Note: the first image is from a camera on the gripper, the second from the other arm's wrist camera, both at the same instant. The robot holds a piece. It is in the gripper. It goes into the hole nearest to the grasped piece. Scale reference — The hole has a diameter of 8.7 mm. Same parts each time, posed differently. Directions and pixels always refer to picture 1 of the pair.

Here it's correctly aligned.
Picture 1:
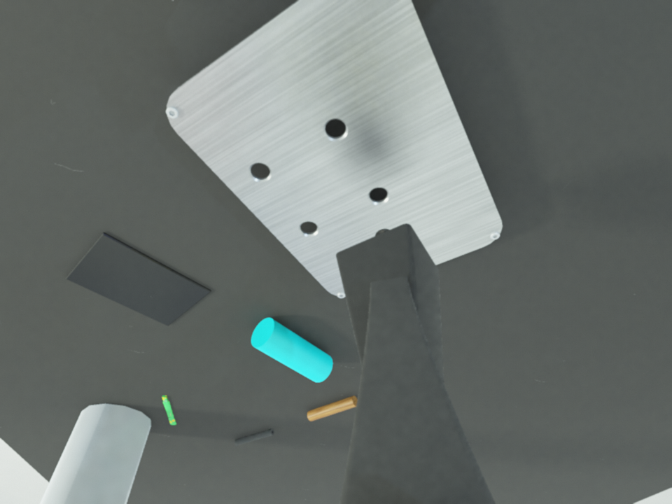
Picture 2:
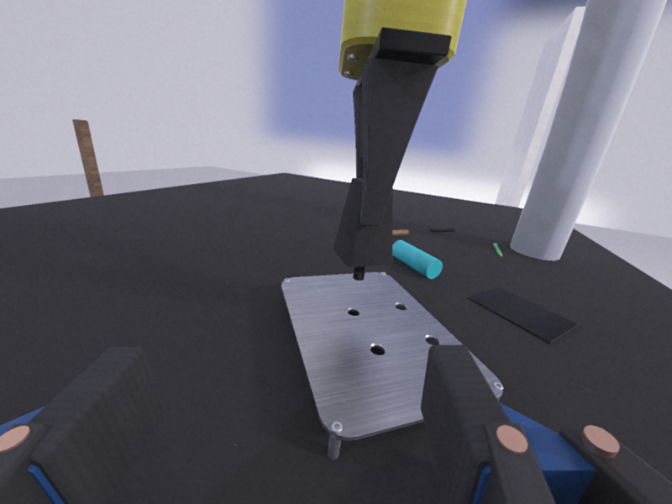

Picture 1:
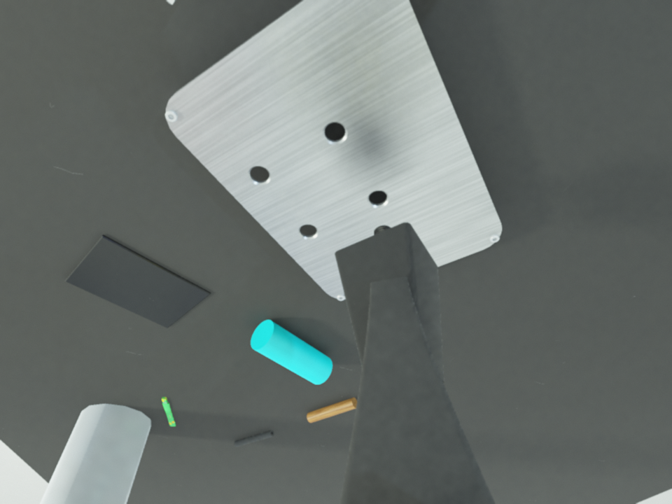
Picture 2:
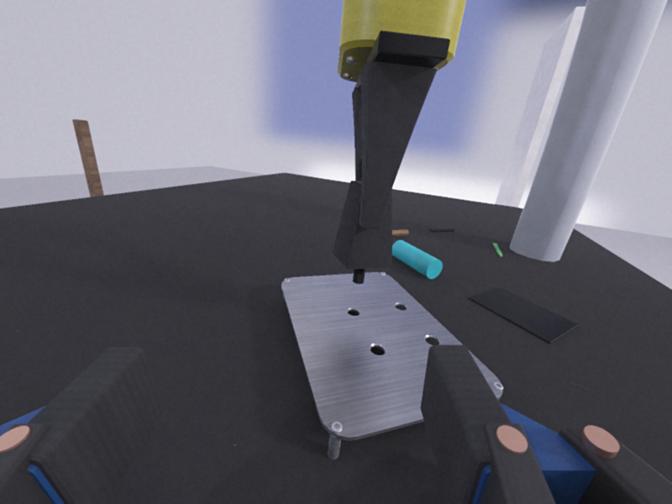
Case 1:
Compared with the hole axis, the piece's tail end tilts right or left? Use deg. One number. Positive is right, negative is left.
0
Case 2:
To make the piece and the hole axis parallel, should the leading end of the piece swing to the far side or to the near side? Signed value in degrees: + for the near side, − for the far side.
-3
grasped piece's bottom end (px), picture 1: [382, 231]

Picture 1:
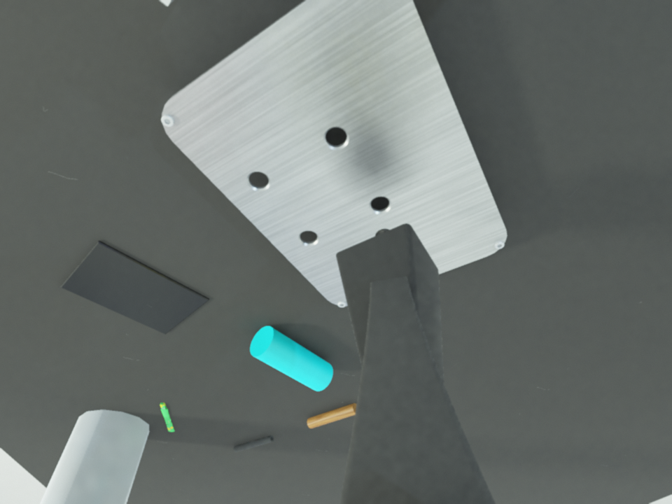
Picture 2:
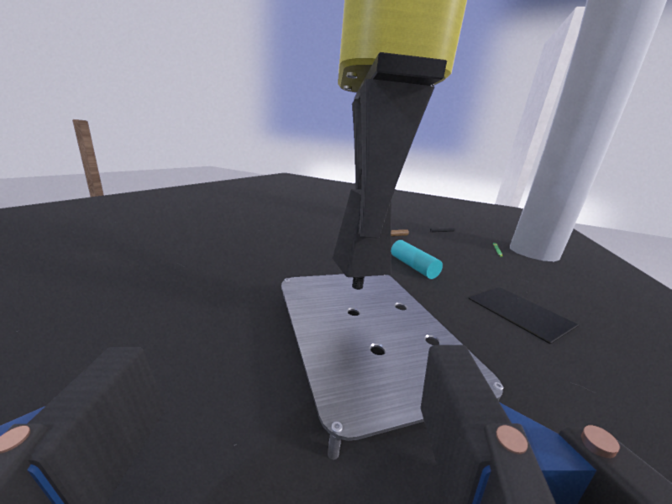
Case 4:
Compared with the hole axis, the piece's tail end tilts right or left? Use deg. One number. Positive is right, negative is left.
0
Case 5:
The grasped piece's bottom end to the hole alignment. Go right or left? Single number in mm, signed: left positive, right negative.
0
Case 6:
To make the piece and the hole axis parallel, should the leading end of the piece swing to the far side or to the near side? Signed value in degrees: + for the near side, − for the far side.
0
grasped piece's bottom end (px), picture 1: [384, 235]
